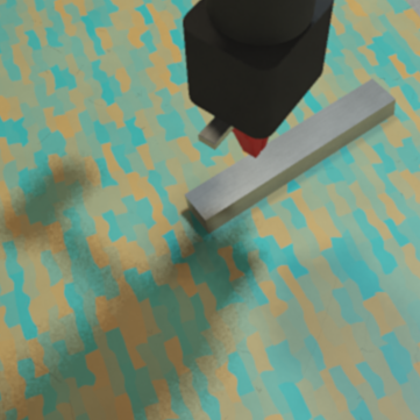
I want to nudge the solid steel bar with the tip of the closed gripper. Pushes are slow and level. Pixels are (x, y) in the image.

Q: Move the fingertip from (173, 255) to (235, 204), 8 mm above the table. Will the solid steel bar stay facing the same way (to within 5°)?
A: Yes
